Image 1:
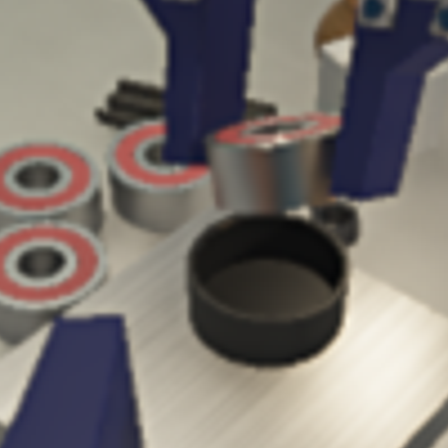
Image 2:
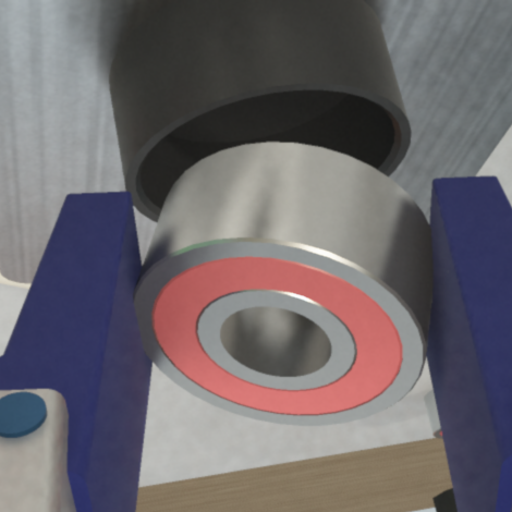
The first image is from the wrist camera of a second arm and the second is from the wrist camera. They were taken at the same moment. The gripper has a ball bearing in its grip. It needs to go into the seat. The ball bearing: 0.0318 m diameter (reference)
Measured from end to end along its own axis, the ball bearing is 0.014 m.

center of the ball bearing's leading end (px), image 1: (287, 193)
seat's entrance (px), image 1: (269, 262)
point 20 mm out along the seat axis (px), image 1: (272, 191)
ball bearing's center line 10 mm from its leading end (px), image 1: (281, 147)
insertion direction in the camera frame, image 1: [-0.06, 0.65, 0.75]
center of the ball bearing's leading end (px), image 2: (296, 247)
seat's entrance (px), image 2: (270, 167)
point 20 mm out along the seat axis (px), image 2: (302, 312)
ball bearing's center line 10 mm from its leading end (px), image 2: (281, 314)
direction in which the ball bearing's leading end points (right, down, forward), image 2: [0.17, -0.74, 0.65]
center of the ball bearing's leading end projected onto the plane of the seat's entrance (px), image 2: (272, 138)
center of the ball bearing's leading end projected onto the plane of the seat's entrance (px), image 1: (284, 244)
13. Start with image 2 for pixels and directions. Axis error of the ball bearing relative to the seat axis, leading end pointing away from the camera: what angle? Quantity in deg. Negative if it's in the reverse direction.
20.9
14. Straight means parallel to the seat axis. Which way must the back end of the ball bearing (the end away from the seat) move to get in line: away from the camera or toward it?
Away from the camera
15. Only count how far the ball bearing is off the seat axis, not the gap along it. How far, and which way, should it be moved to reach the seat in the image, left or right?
1 mm left
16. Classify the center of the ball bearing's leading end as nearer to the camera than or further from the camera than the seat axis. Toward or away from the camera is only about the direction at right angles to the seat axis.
nearer
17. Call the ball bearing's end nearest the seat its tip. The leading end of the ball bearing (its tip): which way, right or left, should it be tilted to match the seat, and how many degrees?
Left, 18.7°
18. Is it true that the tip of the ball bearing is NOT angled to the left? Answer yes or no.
yes
